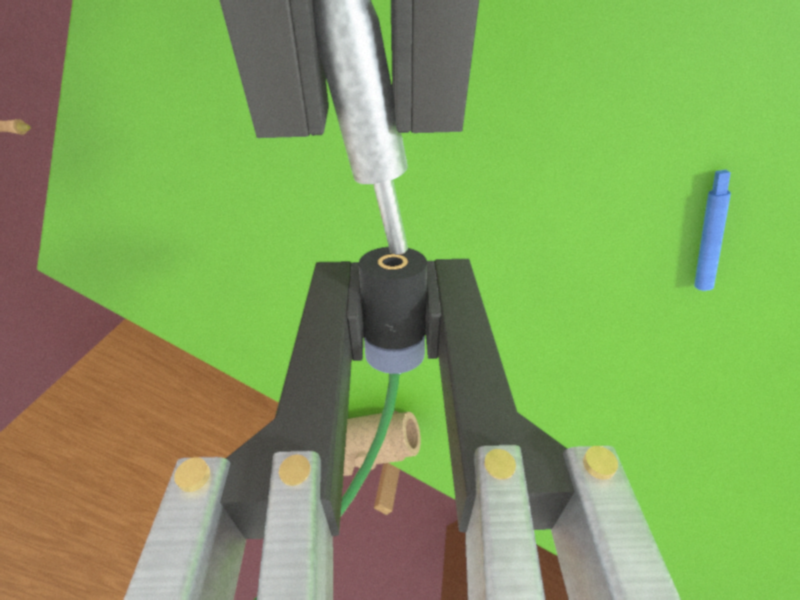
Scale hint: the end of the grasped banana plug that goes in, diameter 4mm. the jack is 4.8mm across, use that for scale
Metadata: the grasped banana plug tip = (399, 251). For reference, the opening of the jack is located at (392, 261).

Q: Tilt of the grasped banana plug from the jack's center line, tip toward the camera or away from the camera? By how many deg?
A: 4° away
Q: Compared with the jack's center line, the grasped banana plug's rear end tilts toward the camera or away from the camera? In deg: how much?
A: 4° toward
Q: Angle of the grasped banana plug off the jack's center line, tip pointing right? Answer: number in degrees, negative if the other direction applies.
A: 11
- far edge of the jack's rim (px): (392, 256)
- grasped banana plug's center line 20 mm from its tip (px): (378, 161)
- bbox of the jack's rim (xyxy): [382, 256, 403, 267]
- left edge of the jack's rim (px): (382, 261)
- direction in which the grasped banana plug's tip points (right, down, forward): [0.20, 0.77, 0.60]
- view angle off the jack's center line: 61°
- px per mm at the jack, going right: 4.5
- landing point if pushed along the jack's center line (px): (399, 264)
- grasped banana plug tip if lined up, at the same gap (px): (392, 248)
